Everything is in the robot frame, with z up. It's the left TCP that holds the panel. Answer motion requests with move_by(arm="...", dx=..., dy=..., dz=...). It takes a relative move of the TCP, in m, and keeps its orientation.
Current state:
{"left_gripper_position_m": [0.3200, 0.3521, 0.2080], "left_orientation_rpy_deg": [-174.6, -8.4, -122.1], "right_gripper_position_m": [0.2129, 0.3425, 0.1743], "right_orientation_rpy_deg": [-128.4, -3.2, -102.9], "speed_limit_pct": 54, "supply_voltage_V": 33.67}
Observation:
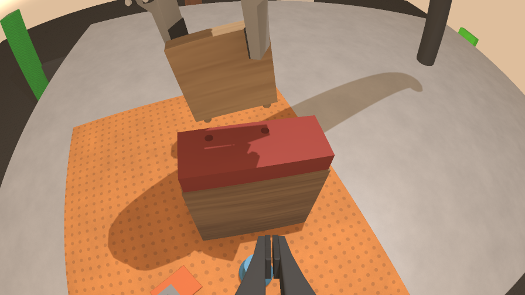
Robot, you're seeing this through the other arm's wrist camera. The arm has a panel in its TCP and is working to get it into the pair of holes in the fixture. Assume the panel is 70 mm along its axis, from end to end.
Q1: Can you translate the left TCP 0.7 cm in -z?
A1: move_by(arm="left", dx=0.0000, dy=0.0000, dz=-0.0070)

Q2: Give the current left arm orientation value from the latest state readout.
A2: [-174.6, -8.4, -122.1]
